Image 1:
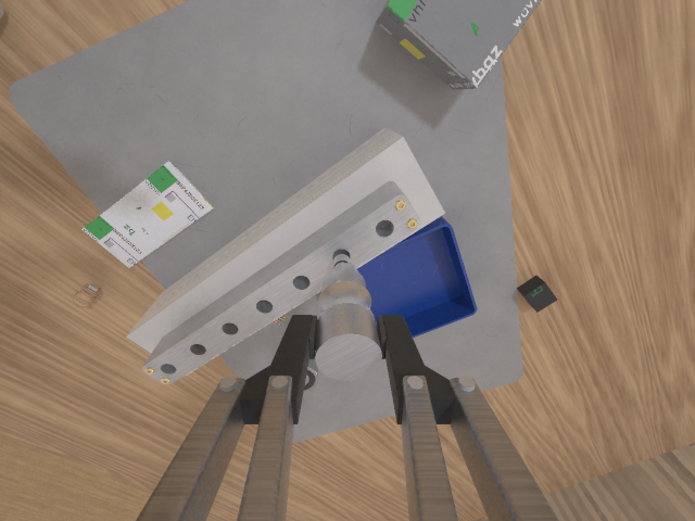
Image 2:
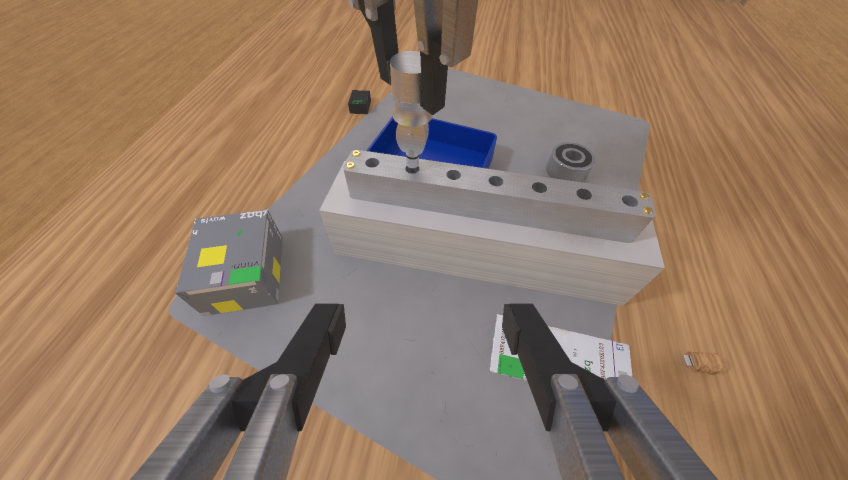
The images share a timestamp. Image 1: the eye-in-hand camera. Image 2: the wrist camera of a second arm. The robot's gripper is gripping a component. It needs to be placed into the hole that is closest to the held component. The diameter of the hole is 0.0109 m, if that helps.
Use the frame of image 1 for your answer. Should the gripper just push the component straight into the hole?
Yes. It's lined up and straight, so guide it straight in.
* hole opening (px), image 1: x=341, y=256
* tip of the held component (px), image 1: x=341, y=260
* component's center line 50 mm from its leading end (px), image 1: x=345, y=314
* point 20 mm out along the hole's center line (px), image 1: x=343, y=274
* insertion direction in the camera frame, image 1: [-0.07, -0.49, 0.87]
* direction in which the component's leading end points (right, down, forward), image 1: [-0.05, -0.49, 0.87]
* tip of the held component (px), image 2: x=412, y=164
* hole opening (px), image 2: x=412, y=168
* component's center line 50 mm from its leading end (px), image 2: x=412, y=102
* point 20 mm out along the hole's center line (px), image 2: x=412, y=147
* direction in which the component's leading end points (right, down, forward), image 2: [-0.03, 0.58, 0.81]
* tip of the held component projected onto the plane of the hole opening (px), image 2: x=412, y=168
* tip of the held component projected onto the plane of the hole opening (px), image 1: x=341, y=257
